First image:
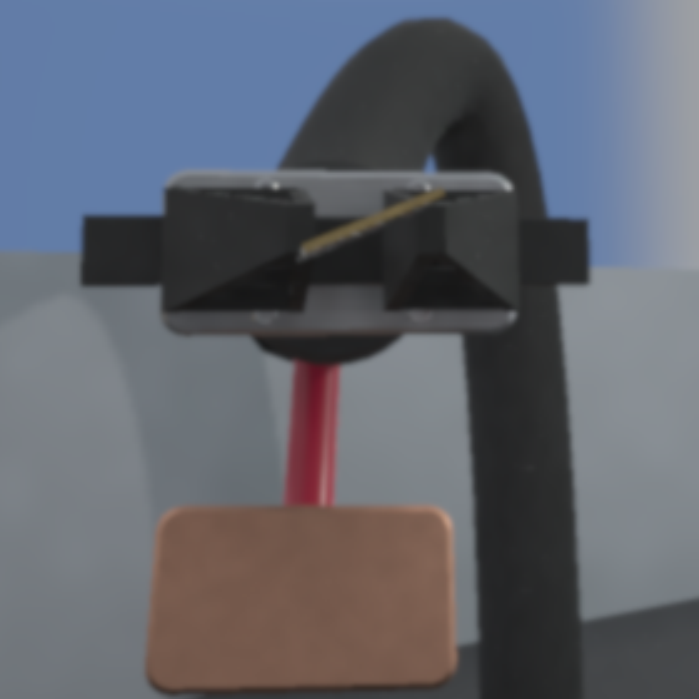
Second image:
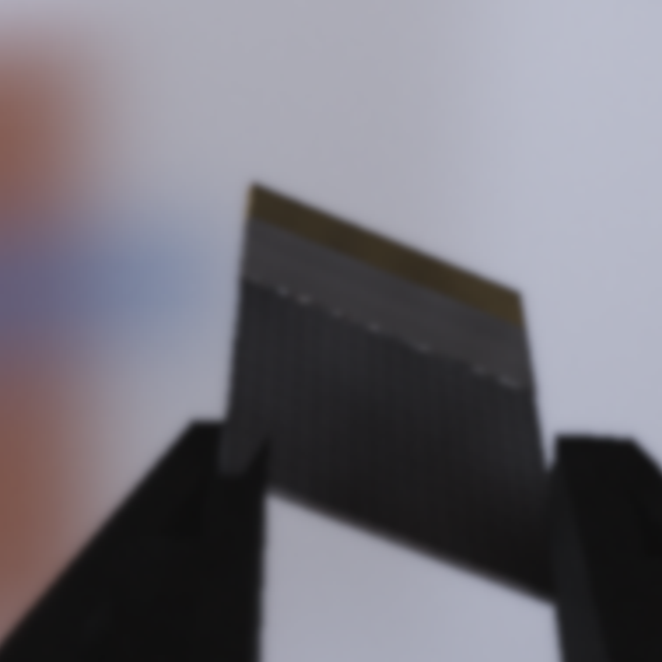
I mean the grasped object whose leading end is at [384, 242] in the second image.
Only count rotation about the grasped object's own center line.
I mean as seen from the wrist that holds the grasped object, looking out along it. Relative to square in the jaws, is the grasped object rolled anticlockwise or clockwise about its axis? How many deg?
clockwise, 23°

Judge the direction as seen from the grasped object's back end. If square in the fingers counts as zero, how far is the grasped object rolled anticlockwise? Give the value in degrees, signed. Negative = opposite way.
-23

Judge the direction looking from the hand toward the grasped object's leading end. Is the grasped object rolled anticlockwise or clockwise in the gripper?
clockwise

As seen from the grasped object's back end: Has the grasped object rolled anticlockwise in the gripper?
no
